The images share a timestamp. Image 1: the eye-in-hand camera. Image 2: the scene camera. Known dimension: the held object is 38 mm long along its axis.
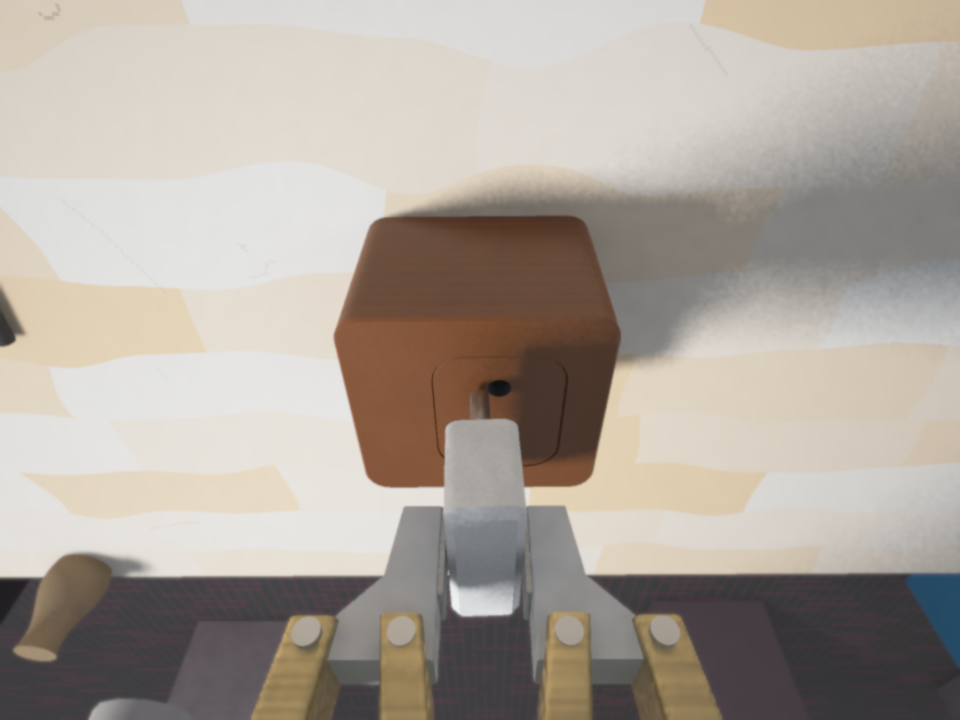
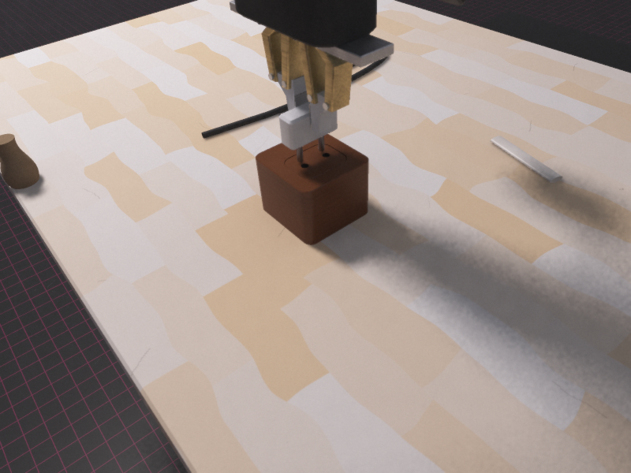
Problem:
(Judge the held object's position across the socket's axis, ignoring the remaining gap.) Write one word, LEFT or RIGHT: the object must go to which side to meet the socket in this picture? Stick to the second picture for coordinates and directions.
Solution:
RIGHT

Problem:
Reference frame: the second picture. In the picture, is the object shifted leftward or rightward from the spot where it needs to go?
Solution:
It's shifted leftward.

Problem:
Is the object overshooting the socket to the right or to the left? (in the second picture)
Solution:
left

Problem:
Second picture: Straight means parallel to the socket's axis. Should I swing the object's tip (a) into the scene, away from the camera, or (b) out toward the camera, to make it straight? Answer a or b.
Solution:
b

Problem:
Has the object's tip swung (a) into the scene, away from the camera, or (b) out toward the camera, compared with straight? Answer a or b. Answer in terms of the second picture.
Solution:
a

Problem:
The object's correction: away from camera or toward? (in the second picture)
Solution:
Toward the camera.

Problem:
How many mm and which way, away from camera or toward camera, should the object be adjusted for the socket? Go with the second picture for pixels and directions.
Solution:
4 mm toward the camera.
